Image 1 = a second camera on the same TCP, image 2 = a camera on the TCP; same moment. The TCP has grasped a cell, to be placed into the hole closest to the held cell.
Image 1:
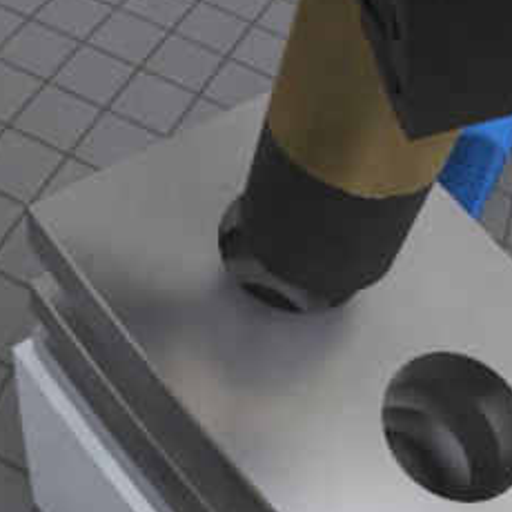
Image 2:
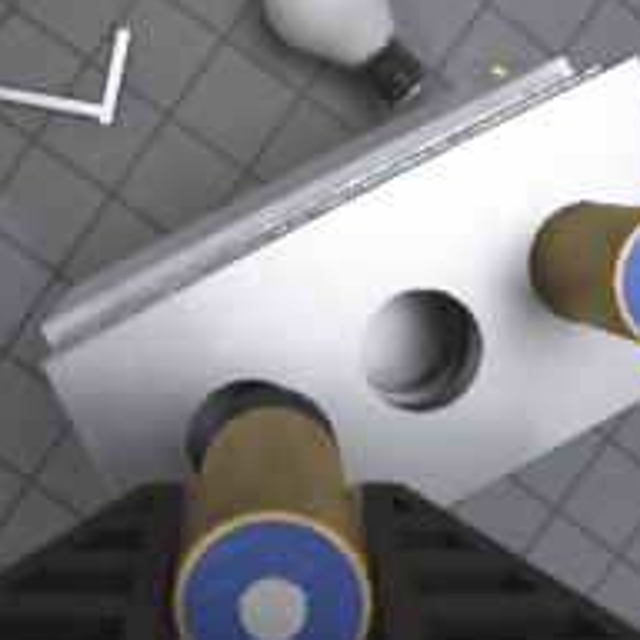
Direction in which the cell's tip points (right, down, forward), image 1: [-0.31, 0.58, 0.76]
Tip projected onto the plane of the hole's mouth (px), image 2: (268, 439)
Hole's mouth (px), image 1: (294, 244)
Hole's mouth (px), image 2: (250, 441)
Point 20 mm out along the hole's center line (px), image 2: (262, 473)
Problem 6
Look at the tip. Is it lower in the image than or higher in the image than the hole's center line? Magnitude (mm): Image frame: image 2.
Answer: 0 mm
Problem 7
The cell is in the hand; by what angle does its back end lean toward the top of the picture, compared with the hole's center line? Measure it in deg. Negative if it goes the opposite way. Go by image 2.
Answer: 0
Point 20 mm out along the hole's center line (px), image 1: (345, 135)
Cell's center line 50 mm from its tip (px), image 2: (272, 557)
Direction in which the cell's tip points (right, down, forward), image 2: [0.00, -0.17, 0.99]
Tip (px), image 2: (272, 449)
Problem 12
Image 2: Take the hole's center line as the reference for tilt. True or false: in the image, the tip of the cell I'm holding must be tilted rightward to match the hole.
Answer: False
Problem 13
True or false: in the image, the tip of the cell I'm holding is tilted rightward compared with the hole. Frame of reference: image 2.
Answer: True
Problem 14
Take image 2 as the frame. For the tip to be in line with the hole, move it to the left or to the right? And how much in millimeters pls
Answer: Left, 3 mm
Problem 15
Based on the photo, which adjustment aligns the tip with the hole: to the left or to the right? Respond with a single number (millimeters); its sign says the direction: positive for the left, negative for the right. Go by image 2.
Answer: 3
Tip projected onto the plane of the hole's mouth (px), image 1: (302, 263)
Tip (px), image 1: (318, 230)
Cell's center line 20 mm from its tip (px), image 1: (371, 95)
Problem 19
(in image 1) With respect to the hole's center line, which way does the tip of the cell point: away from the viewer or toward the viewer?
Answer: Toward
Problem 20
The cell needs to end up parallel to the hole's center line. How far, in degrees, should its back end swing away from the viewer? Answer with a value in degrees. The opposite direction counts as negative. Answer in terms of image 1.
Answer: -4
